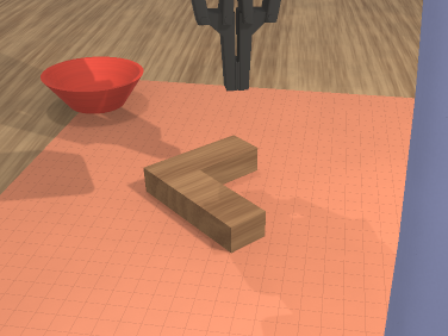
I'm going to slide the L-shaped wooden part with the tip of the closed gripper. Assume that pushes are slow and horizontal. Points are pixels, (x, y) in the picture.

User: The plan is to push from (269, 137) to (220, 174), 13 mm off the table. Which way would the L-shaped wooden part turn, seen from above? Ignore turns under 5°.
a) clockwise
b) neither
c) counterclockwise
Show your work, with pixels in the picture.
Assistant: In the picture, it goes mostly left.
The center of mass is at (207, 186).
The push's line passes through the center of mass.
Pushing left, through the center of mass, slides it with almost no turn.
Answer: b
